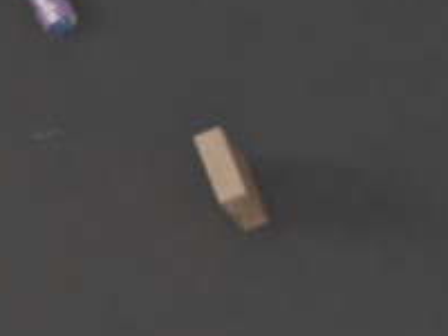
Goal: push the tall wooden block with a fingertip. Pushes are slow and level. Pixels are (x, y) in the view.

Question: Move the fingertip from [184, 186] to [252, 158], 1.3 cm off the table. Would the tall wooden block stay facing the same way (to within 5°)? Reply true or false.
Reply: false
